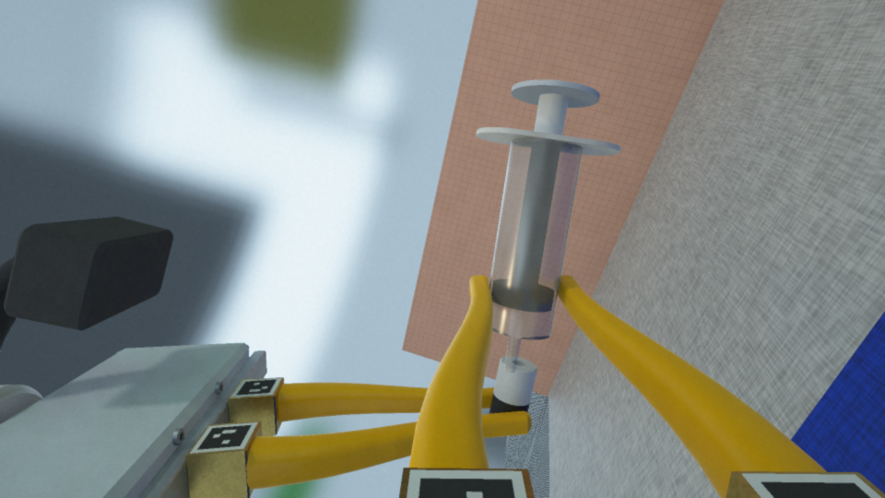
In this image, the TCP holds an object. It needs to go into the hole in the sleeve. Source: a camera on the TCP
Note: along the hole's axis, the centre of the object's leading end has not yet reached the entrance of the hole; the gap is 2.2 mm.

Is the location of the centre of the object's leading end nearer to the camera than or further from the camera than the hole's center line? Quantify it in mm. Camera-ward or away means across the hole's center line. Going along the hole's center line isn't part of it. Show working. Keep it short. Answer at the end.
Tip at [509, 370], hole at [518, 363]
Gap along the axis ≈ 2.2 mm
Pushed straight in, it lands at [508, 376]
Its miss has a component of 15.7 px nearer to the camera
Scale that way ≈ 0.99 px/mm
Offset = 15.7 / 0.99 = 15.9 mm
So: nearer, 15.9 mm
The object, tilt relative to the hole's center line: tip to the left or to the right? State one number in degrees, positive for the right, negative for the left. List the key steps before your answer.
Tip at [509, 370]
50 mm back along its center line: [532, 229]
If it were straight, that would be at [539, 230]
The difference has a component of 7.0 px to the left
At about 3.04 px/mm, that's 7.0 / 3.04 = 2.3 mm
Its tail end leans asin(2.3 / 50) = 3° that way, so its tip points to the right
So: +3
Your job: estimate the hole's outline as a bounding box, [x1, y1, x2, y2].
[512, 360, 525, 366]
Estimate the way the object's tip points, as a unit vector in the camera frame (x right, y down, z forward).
[-0.13, 0.98, 0.13]
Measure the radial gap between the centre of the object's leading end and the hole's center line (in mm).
16.1 mm
